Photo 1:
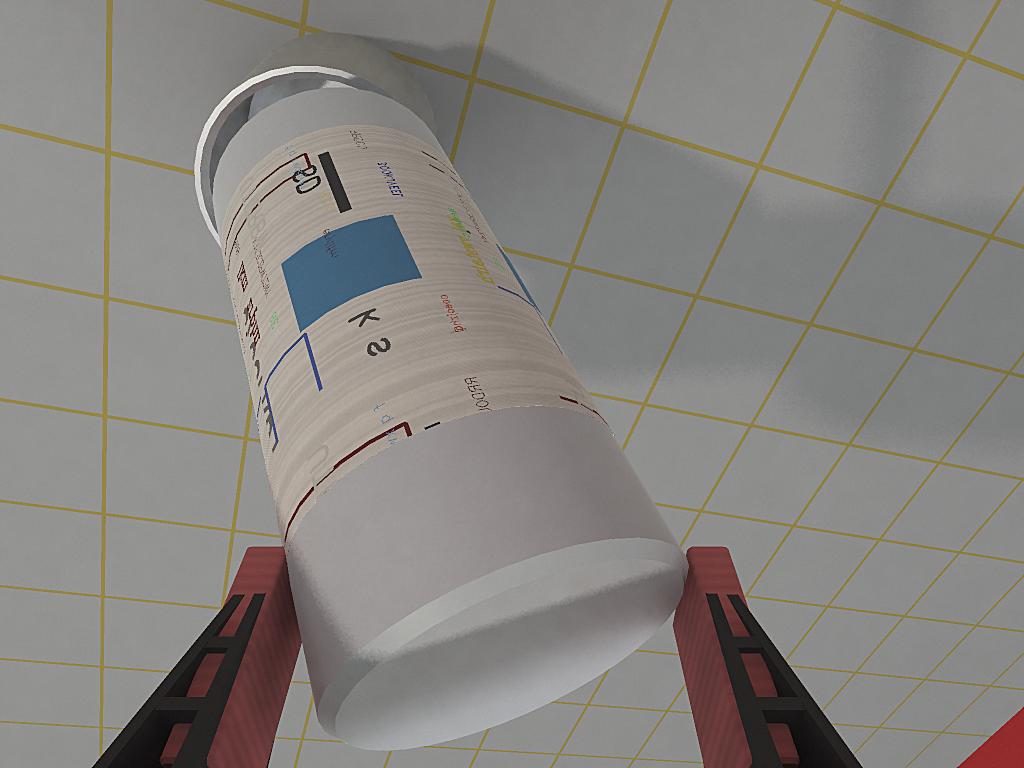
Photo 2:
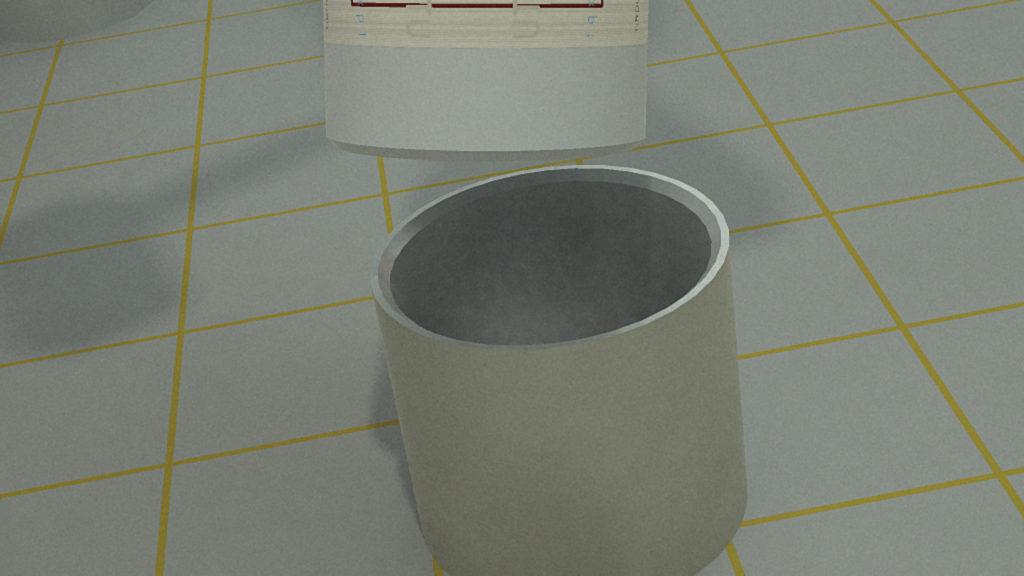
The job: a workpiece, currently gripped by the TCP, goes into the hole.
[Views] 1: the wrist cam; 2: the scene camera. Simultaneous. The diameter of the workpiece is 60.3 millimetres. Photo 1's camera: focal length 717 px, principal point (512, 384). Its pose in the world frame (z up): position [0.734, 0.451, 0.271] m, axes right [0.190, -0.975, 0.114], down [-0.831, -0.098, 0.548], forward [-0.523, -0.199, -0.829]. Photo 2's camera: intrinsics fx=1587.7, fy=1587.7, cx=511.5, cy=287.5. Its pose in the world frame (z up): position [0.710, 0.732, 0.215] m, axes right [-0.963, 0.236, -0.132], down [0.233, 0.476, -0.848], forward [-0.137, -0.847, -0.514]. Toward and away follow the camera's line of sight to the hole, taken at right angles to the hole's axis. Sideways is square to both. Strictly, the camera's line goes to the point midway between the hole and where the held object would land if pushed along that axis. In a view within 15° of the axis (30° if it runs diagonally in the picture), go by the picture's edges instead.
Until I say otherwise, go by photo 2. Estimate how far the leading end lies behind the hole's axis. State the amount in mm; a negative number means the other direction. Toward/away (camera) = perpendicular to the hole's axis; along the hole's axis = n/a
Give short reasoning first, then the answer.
Photo 2: leading end at (485, 144), hole at (548, 248)
Photo 1: leading end at (336, 196), hole at (322, 195)
Let g be the gap along the axis, d the offset away from photo 2's camera, and s the offset to the right in photo 2
s ≈ -8.8 mm
In photo 2 it looks 21.1 mm out along the axis: 0.87 g + 0.5 d + 0.01 s = 21.1
In photo 1 it looks 3.3 mm across the axis (right is positive): 1.0 d + 0.06 s = 3.3
Solving: g = 22.2 mm, d = 3.8 mm
Final answer: +3.8

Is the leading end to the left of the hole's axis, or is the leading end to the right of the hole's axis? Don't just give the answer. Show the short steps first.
Leading end at (485, 144), hole at (548, 248)
Gap along the axis ≈ 22.2 mm
Pushed straight in, it lands at (501, 246)
Its miss has a component of 45.3 px to the left
Scale that way ≈ 5.12 px/mm
Offset = 45.3 / 5.12 = 8.8 mm
Final answer: left

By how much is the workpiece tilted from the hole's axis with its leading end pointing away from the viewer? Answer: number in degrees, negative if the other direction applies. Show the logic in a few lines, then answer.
If it were straight, the workpiece would be seen about 64° from end-on
It's seen about 84° from end-on
Its rear end leans 84 - 64 = 20° away from the viewer, so its leading end points toward the viewer
Final answer: -20

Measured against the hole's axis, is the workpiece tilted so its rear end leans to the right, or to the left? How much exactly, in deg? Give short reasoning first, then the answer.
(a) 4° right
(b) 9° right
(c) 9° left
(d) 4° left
Leading end at (485, 144)
20 mm back along its center line: (485, 38)
If it were straight, that would be at (470, 47)
The difference has a component of 16.3 px to the right
At about 5.41 px/mm, that's 16.3 / 5.41 = 3.0 mm
Its rear end leans asin(3.0 / 20) = 9° that way, so its leading end points to the left
Final answer: b
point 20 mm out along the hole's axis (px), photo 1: (314, 220)
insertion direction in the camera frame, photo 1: [-0.11, -0.55, 0.83]
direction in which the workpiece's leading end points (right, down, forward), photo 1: [-0.37, -0.71, 0.60]
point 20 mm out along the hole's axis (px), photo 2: (535, 157)
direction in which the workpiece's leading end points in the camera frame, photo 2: [0.00, 0.98, 0.19]
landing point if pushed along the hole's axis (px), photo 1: (342, 171)
